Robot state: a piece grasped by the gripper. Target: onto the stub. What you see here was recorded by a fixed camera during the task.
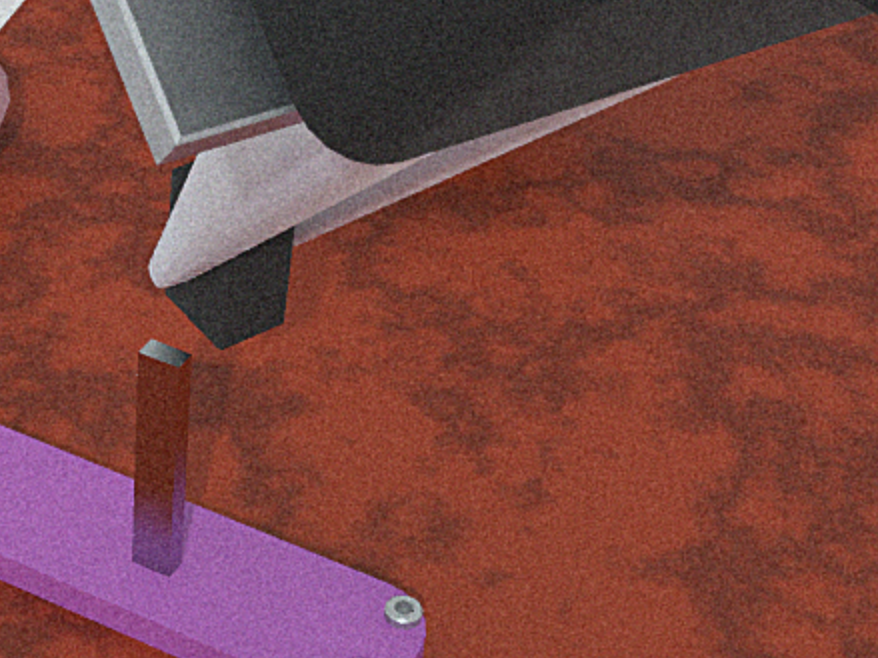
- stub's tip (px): (165,353)
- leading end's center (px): (224,308)
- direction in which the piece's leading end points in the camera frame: [-0.10, 0.76, 0.64]
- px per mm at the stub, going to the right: 6.6
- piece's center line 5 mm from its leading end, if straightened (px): (225,281)
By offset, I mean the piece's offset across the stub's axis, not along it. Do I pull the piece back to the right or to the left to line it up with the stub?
left
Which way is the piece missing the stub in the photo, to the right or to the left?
It's missing it to the right.
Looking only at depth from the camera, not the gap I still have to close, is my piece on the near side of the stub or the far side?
It's on the far side.
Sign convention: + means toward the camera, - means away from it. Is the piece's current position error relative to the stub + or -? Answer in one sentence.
The error is -.
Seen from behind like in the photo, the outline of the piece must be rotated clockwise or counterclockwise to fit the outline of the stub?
counterclockwise
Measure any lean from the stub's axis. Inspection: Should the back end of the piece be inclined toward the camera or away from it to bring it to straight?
The back end should be inclined 5.9° away from the camera.
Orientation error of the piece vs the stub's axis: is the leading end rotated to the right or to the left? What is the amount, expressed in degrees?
left, 1.0°
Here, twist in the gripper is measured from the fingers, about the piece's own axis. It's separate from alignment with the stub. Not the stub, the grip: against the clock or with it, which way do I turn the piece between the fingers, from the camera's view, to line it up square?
with
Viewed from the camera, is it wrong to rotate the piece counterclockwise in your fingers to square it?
Yes
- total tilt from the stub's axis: 6.0°
